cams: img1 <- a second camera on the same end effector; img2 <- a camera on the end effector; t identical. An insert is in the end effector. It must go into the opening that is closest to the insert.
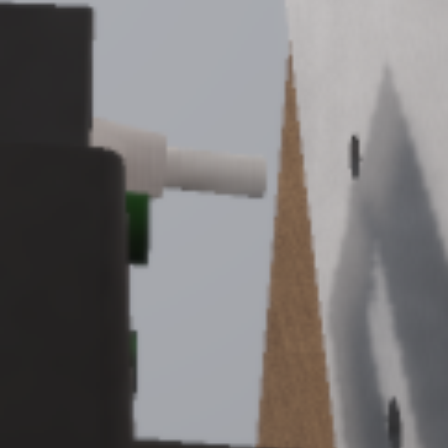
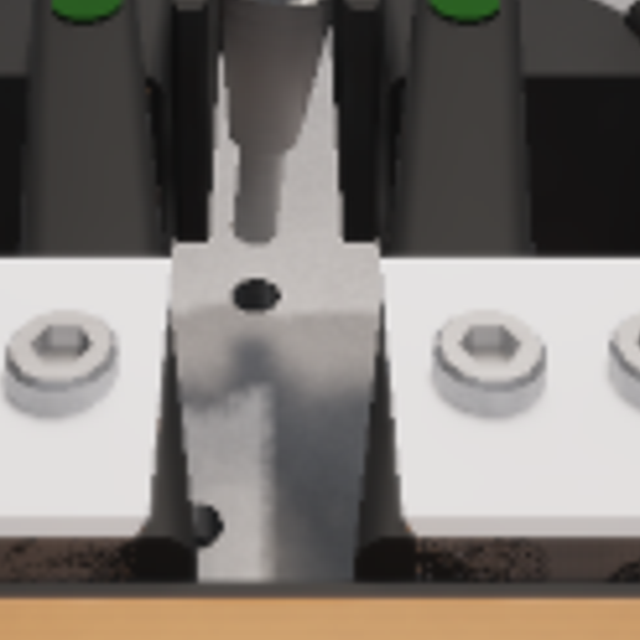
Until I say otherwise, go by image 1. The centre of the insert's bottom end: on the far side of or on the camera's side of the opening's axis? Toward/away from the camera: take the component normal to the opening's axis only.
camera's side

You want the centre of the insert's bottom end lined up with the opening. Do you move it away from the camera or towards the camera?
away

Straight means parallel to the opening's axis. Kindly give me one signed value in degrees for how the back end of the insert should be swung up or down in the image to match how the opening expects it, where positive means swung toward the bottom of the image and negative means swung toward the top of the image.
+3°

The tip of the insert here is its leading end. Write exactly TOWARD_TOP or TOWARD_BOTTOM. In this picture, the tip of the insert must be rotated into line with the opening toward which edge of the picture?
TOWARD_TOP

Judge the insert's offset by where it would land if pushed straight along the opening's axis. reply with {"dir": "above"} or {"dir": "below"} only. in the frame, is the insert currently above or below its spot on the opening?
{"dir": "below"}

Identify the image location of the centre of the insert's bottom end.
(263, 177)

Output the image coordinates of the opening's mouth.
(354, 156)

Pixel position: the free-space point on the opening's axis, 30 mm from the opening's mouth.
(45, 140)

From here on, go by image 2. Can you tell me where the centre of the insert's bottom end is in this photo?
(254, 231)

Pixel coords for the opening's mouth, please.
(255, 295)

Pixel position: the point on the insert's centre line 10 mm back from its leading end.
(264, 129)

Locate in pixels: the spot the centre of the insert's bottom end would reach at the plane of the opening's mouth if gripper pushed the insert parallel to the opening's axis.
(255, 321)

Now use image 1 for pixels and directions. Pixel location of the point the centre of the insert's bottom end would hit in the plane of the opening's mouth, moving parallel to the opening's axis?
(360, 183)
